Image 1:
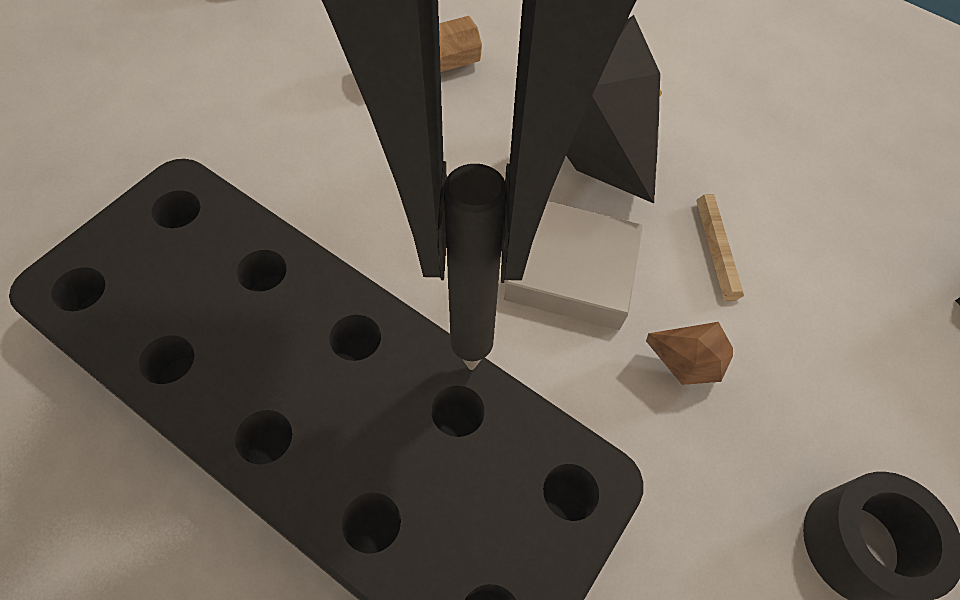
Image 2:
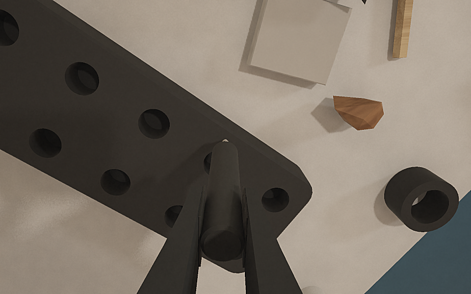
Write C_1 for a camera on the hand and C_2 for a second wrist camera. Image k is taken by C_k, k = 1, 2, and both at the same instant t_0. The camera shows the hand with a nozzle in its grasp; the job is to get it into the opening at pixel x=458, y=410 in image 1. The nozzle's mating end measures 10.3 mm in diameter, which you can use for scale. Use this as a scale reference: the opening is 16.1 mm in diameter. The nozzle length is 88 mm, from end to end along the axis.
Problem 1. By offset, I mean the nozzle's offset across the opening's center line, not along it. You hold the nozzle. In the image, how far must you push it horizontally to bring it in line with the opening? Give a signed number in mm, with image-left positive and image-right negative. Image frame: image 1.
+2.1 mm
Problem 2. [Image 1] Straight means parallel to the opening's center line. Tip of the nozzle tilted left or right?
Right
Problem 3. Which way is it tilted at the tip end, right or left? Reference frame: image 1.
right
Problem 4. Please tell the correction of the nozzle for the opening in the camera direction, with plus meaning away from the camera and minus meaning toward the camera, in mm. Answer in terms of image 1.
-14.2 mm
